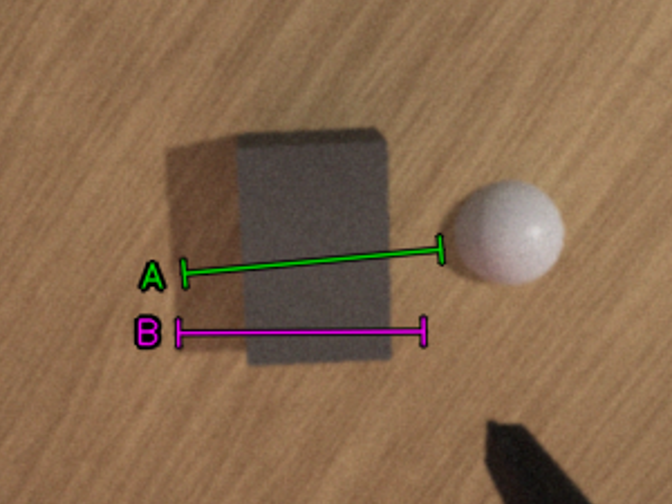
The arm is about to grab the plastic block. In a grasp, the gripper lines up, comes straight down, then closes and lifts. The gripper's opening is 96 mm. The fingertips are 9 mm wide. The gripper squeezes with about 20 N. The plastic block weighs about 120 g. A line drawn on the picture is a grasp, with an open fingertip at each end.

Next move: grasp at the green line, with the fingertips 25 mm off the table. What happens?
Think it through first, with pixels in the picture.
Open fingertips: (184, 273) and (440, 249)
Way in: clear.
The fingers overlap it by 3 mm from their tips.
Width at the pads: 54 mm
Once gripped, the pads press on it head-on.
Weight: about 120 g
Center of mass: (313, 243), 3 mm horizontally from the middle of where it's gripped
The pads can hold that.
Answer: It's held firmly, and lifts cleanly.
